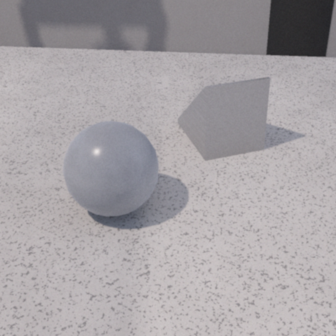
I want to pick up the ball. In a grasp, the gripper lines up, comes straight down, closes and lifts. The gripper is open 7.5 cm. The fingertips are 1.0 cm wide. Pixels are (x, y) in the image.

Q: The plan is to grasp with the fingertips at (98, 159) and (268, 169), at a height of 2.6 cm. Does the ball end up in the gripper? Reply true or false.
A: false
